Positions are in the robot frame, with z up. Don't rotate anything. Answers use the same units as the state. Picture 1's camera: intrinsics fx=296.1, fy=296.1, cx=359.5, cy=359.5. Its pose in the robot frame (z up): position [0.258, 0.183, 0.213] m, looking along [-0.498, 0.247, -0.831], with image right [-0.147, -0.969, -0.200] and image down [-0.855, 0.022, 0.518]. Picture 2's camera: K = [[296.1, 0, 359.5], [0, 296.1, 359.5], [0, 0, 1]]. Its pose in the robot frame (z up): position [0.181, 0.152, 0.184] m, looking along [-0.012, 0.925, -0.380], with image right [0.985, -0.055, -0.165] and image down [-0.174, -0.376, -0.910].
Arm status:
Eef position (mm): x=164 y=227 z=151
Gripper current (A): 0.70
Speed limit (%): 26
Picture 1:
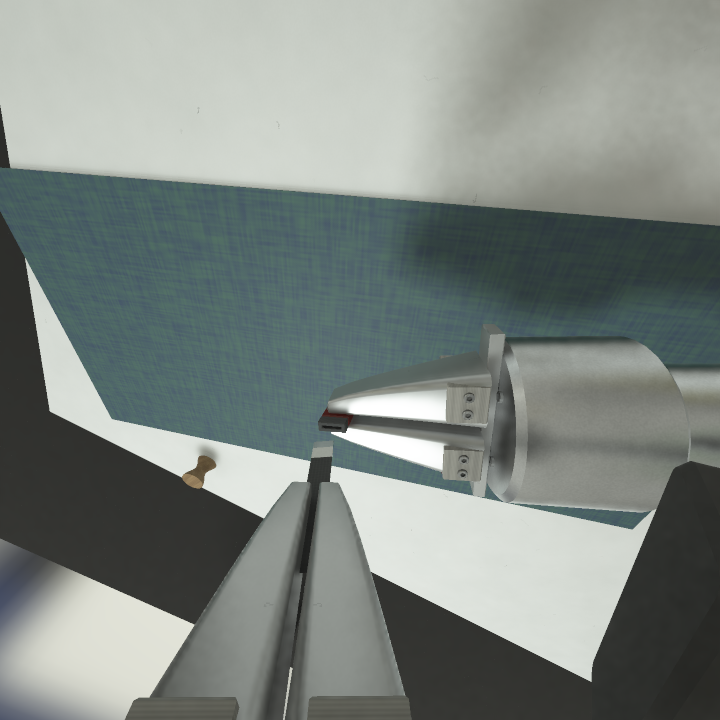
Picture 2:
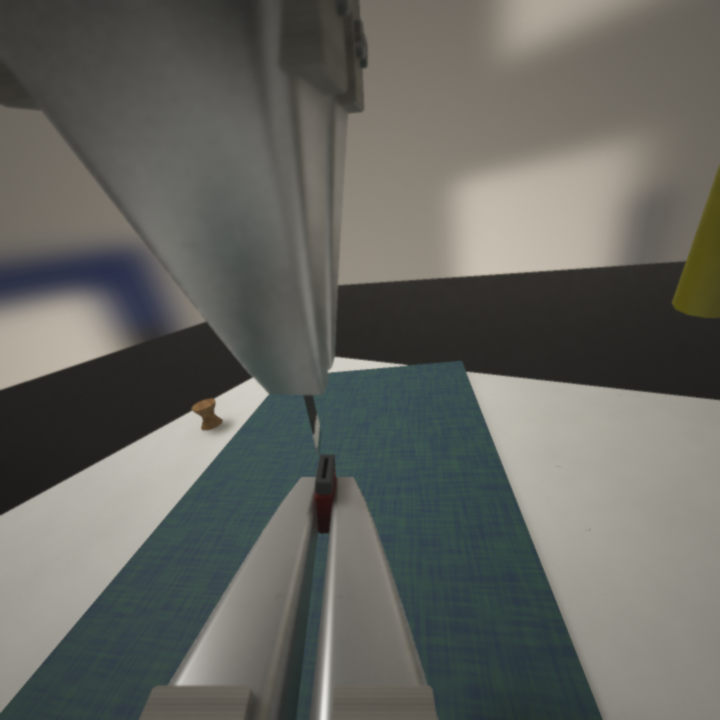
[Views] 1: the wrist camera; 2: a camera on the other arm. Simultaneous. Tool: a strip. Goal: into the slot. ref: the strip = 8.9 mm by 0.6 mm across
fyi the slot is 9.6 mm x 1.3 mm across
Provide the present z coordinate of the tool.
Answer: 151 mm

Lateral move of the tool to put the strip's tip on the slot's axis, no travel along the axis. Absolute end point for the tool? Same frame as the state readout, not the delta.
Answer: x=166 y=226 z=151

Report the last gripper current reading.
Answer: 0.70 A
